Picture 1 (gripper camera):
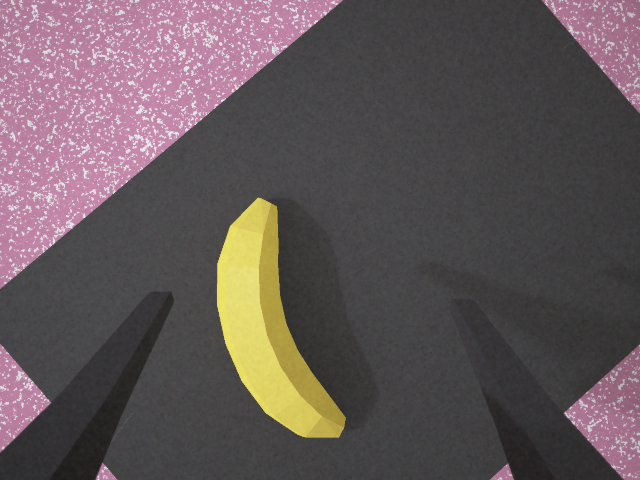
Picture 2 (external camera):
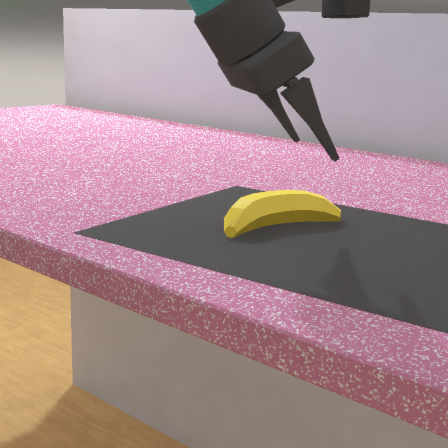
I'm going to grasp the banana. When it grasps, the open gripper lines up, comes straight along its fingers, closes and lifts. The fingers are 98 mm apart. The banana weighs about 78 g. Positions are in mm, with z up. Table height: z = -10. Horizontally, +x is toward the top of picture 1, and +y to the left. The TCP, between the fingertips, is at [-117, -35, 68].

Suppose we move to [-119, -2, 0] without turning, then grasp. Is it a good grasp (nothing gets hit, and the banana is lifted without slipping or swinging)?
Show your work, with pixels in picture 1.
Open fingertips: [165, 281] and [342, 285]
Their height above the table: 10 mm
Way in: clear.
The fingers overlap it by 26 mm from their tips.
Width at the pads: 34 mm
Once gripped, the pads press on it head-on.
Weight: about 78 g
Center of mass: [267, 329]
The pads can hold that.
Answer: Yes
